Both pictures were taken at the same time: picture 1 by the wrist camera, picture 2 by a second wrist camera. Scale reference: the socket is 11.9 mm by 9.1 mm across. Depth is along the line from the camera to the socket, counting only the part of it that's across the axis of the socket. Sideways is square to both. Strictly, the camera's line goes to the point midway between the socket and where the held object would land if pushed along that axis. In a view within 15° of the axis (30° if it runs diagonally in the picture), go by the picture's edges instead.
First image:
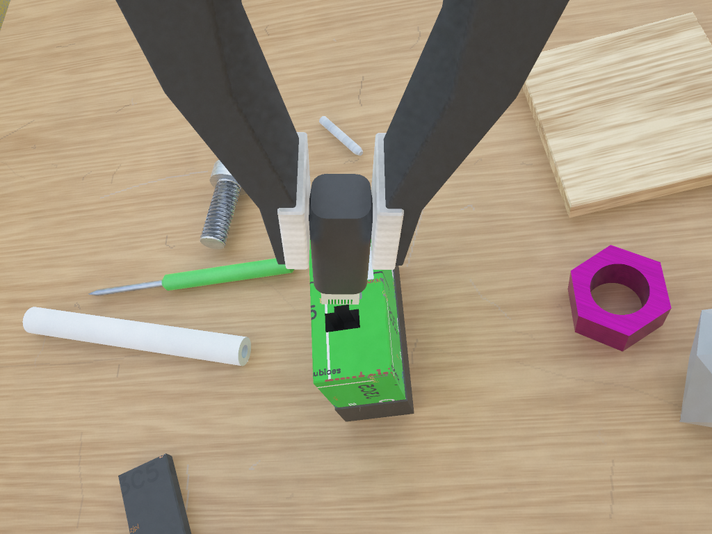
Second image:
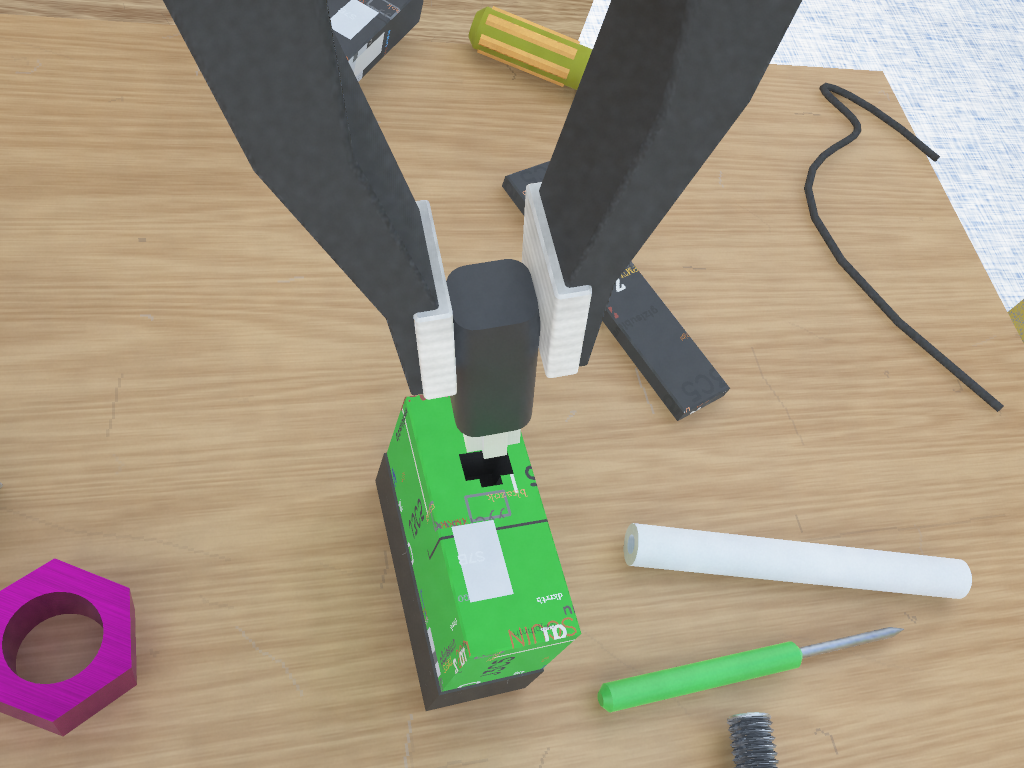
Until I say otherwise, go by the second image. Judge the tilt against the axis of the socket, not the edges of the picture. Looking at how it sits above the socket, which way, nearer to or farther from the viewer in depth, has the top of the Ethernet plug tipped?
Toward the viewer
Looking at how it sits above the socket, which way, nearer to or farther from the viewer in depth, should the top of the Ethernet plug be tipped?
Away from the viewer
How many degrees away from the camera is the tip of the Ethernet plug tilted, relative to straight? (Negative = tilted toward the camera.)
8°
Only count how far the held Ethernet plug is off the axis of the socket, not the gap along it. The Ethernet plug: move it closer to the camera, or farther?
Farther
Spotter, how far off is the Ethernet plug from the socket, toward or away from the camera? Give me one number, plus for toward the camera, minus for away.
+2.9 mm
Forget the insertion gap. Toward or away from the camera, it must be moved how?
Away from the camera
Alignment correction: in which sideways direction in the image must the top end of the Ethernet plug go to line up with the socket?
Right
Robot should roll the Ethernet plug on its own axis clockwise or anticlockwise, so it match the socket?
anticlockwise
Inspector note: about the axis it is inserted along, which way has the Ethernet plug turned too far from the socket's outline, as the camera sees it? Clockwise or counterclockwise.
clockwise
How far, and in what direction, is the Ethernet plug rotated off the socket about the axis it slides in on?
3 degrees clockwise
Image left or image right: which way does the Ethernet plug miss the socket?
Image left
